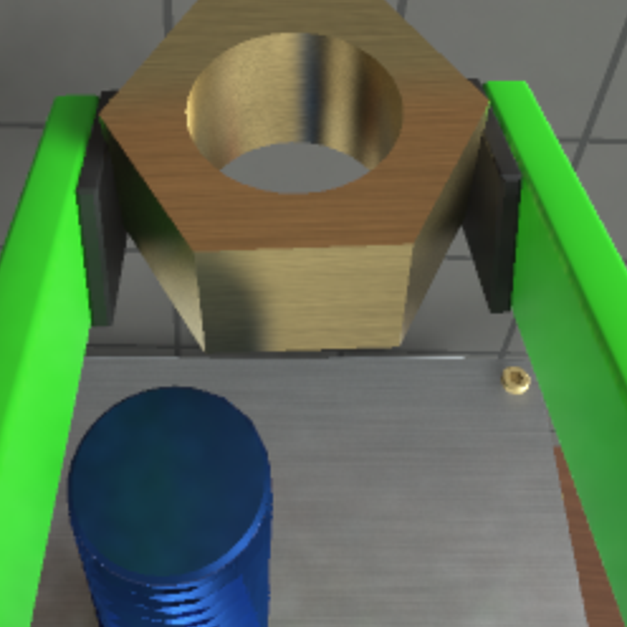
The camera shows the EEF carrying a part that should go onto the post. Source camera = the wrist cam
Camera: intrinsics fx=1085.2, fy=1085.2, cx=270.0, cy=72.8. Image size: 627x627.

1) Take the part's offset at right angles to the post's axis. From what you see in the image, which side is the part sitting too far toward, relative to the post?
The right
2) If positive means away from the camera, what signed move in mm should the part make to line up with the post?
-29.7 mm
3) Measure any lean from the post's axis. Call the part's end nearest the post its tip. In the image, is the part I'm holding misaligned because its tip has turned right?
Yes
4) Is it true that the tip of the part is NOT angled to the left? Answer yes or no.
yes
